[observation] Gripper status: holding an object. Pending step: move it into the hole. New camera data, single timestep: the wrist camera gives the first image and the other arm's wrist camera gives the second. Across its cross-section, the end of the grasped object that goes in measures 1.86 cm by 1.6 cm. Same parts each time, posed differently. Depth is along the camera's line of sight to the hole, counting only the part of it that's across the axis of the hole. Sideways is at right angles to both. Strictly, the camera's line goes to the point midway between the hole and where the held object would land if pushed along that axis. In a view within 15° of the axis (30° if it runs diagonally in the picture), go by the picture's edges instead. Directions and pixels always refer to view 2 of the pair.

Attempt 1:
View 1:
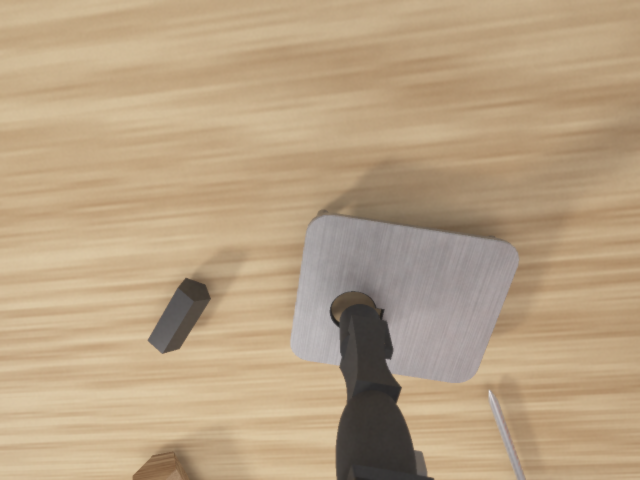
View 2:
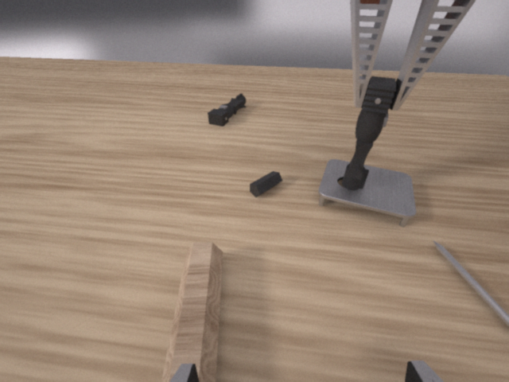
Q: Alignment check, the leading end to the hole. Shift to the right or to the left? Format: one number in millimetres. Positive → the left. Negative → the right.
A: +3

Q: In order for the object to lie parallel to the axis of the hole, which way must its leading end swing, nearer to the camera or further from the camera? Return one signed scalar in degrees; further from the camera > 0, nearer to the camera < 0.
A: 0

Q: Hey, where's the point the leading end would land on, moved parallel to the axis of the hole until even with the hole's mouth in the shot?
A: (350, 185)

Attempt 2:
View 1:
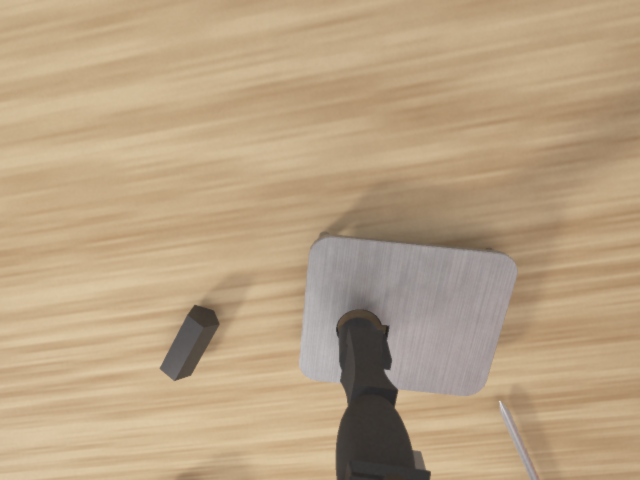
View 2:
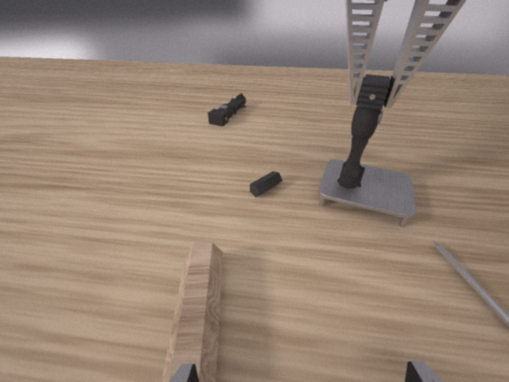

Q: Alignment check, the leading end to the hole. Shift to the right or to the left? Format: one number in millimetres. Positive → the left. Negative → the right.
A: 0

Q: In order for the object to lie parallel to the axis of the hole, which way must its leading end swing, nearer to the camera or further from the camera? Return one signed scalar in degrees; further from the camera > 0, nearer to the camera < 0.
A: +2

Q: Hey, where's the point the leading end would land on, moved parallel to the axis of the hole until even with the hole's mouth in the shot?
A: (347, 183)
